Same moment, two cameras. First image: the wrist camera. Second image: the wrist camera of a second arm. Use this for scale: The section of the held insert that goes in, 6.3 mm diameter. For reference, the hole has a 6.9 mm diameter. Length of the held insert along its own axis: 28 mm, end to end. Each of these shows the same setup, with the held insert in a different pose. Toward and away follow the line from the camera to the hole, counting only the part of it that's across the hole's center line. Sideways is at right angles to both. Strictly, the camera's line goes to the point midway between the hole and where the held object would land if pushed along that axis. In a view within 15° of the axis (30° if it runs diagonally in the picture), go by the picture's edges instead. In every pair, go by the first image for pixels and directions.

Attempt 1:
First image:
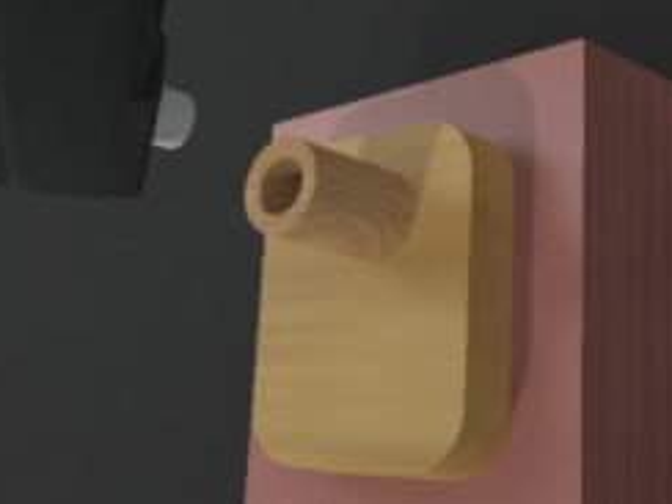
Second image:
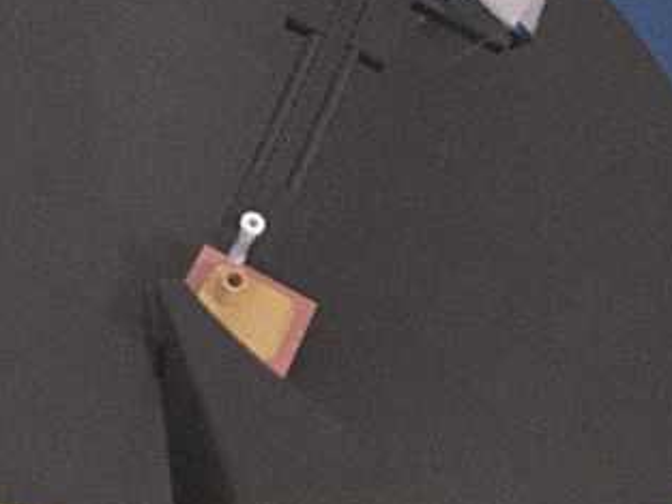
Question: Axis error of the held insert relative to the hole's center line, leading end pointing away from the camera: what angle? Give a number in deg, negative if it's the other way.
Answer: 0

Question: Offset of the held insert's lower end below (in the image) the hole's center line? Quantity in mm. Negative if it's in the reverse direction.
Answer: -3.2
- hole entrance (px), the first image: x=279, y=184
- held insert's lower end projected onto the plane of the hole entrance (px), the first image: x=282, y=157
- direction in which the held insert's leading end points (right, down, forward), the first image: [0.83, 0.22, 0.51]

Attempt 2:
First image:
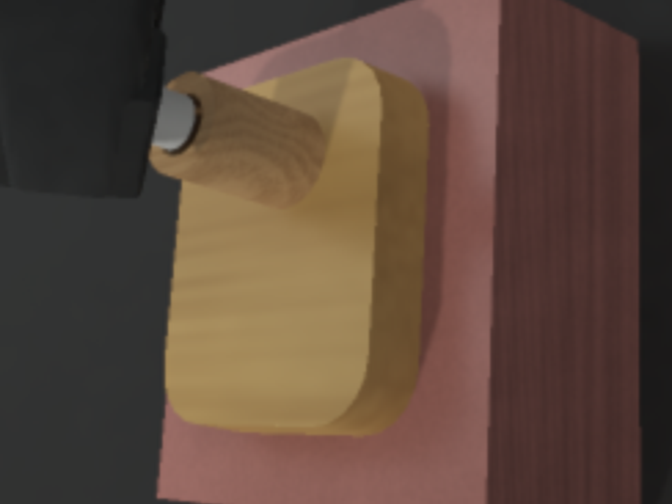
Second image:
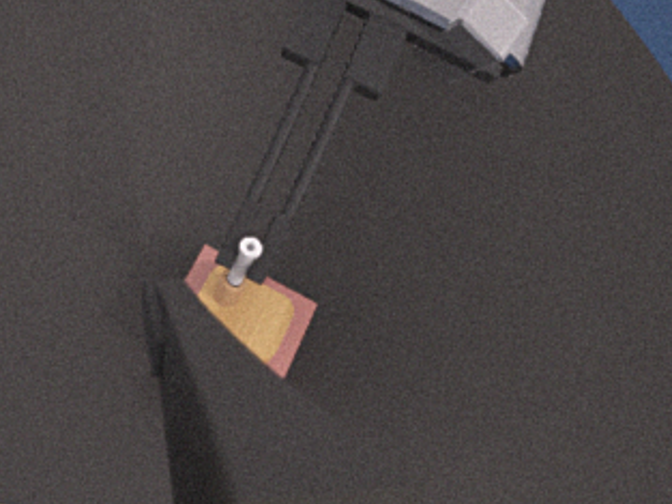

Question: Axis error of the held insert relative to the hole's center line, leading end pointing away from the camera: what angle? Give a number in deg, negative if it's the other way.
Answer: 0

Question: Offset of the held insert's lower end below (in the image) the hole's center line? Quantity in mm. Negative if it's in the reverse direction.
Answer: 0.0
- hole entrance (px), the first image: x=179, y=123
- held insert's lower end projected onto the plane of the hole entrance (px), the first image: x=179, y=123
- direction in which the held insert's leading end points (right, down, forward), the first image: [0.82, 0.23, 0.52]

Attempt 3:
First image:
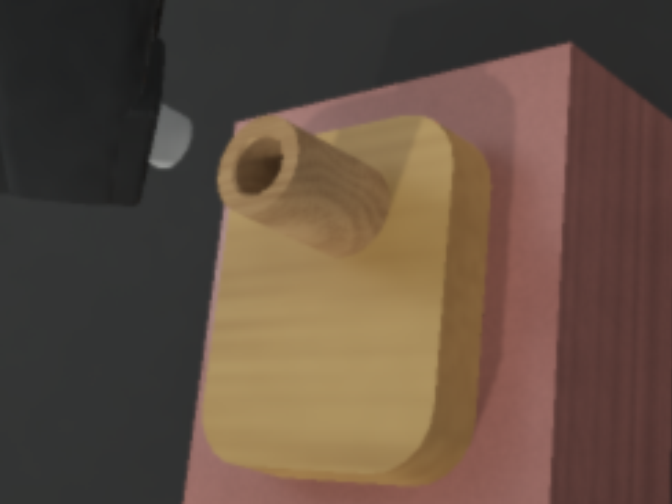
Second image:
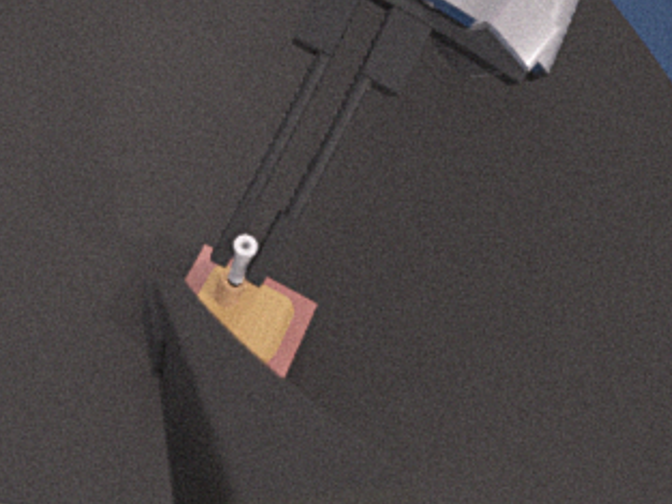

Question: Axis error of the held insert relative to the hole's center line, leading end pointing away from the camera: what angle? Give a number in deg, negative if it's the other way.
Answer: -6

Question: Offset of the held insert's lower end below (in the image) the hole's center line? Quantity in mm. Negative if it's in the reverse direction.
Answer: 2.0
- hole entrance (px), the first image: x=256, y=164
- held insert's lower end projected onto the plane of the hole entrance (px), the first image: x=230, y=170
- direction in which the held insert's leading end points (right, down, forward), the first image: [0.78, 0.38, 0.50]

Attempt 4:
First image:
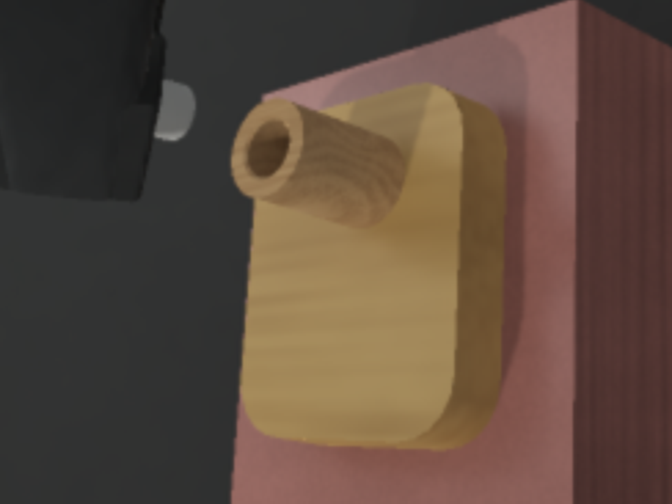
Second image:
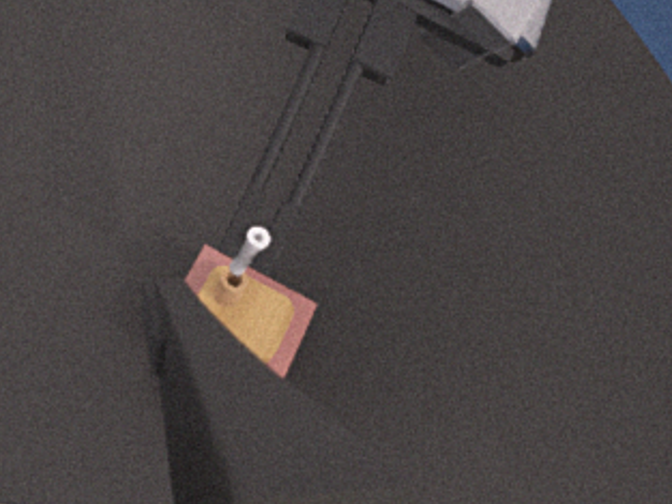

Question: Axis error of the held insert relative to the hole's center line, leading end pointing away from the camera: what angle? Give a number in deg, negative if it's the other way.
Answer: 2

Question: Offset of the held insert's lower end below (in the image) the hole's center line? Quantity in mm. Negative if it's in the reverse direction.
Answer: -0.5
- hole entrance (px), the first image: x=266, y=147
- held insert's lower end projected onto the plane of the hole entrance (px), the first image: x=256, y=139
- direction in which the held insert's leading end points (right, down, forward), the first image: [0.83, 0.15, 0.54]

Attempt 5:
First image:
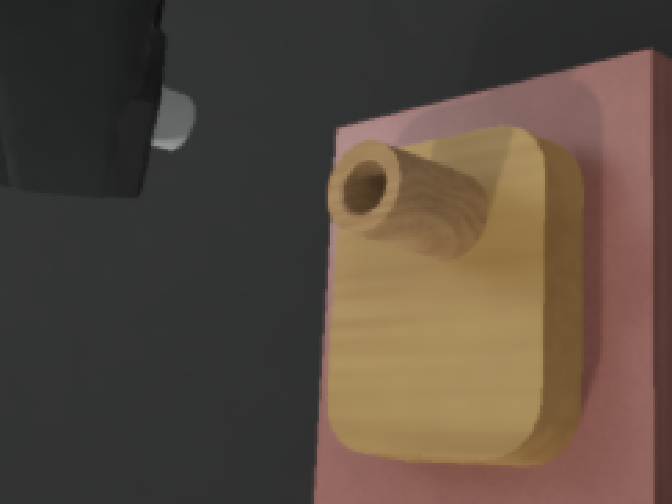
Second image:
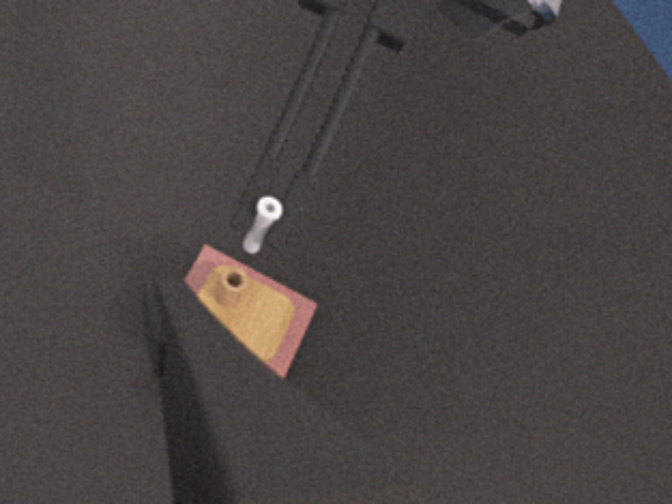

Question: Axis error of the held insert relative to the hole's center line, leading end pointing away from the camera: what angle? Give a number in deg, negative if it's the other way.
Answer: 0

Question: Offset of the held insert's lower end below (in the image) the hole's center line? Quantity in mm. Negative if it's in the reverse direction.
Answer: 0.0
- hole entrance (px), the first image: x=362, y=186
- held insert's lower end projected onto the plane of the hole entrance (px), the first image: x=361, y=185
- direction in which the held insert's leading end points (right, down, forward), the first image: [0.82, 0.23, 0.52]

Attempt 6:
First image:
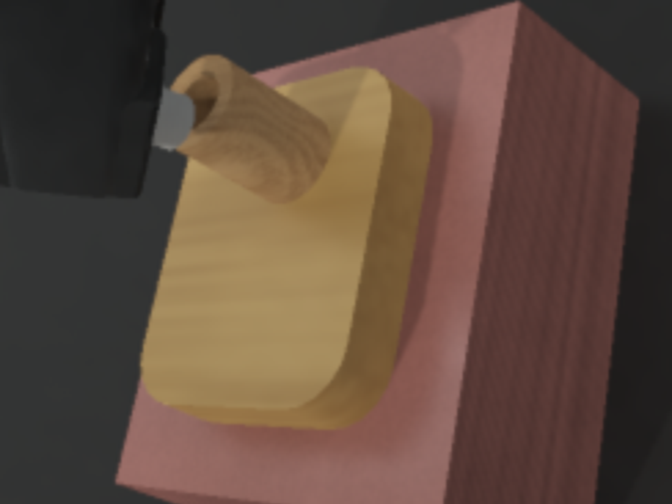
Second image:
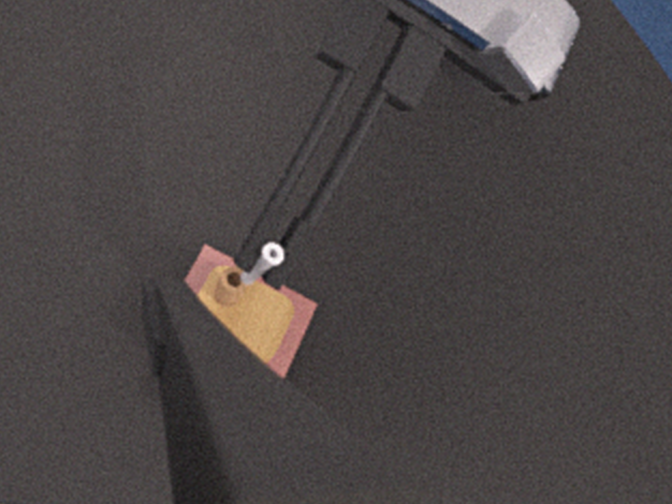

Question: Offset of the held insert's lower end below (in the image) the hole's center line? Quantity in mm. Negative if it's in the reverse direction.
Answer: 3.1
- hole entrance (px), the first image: x=195, y=101
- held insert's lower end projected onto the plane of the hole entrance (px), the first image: x=197, y=134
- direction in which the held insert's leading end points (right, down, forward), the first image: [0.82, 0.23, 0.52]
